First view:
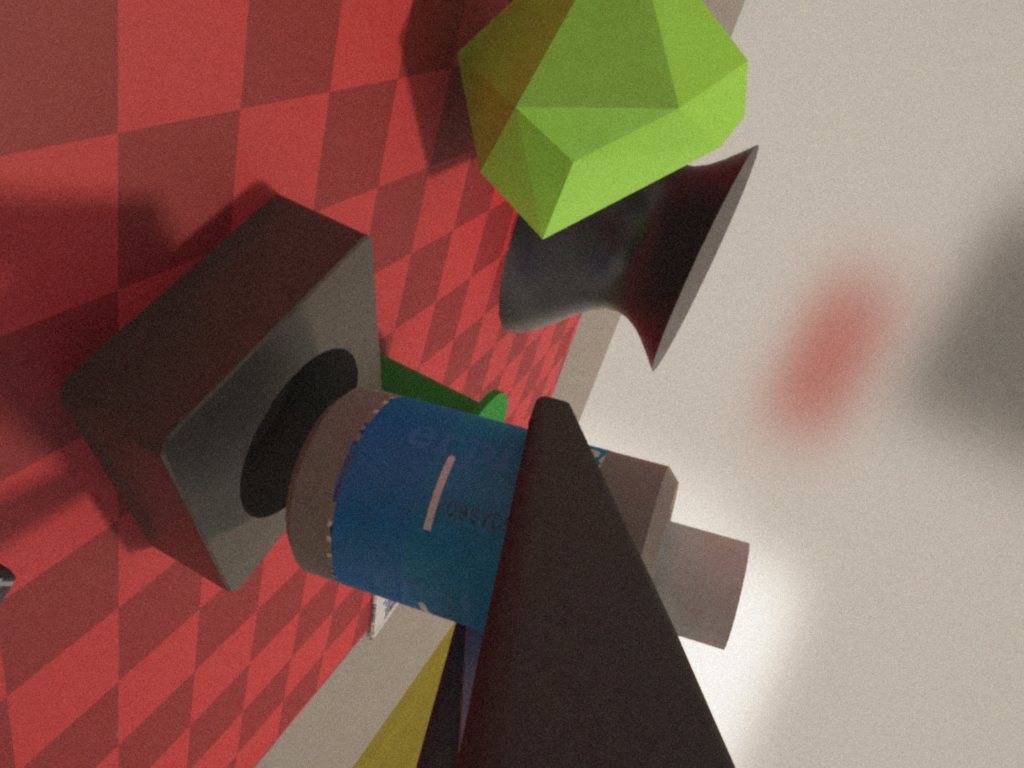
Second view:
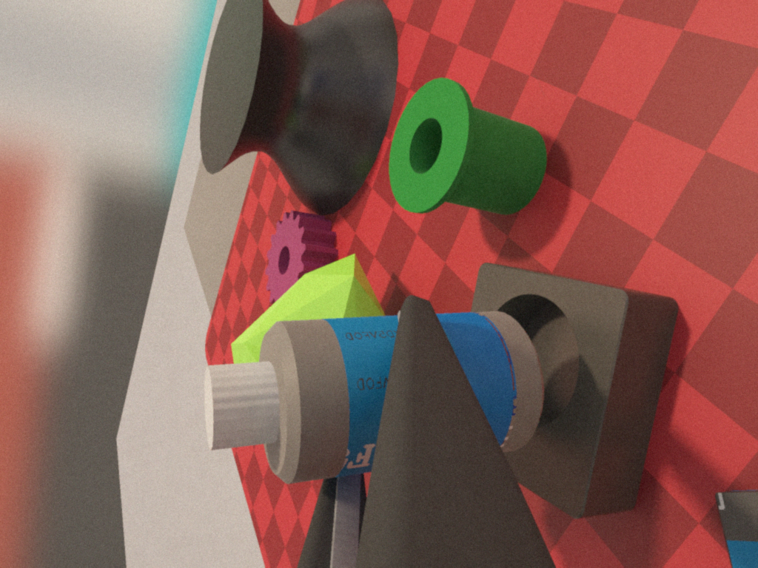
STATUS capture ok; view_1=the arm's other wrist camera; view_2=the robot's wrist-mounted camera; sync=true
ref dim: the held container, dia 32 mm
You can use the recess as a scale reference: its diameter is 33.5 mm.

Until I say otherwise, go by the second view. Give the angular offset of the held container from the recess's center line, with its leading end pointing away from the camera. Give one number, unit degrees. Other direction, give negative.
-10
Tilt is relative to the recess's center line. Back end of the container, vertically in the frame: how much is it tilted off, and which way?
6°, down
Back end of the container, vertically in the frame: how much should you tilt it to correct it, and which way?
6°, up
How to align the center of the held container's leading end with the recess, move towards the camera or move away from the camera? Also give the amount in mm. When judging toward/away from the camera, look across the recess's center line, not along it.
4.8 mm away
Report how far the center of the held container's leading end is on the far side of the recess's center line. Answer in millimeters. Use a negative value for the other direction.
-4.8
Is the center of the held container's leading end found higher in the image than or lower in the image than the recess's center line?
lower
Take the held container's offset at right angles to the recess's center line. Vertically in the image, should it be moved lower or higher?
Higher
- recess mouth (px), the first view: [303, 433]
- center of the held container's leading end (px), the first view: [332, 475]
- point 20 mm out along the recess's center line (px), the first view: [398, 484]
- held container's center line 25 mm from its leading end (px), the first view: [470, 517]
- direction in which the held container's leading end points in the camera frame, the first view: [-0.94, -0.23, 0.25]
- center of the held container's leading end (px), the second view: [506, 379]
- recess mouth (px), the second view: [525, 360]
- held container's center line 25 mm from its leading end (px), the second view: [408, 388]
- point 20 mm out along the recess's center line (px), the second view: [463, 356]
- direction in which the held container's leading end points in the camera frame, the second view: [0.93, -0.02, 0.37]
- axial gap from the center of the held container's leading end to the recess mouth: 10.8 mm
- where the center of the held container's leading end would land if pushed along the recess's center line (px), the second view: [539, 380]
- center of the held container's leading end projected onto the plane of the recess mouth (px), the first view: [280, 447]
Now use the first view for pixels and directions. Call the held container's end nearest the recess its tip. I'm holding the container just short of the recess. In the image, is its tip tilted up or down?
Down
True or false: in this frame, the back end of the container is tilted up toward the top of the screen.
True
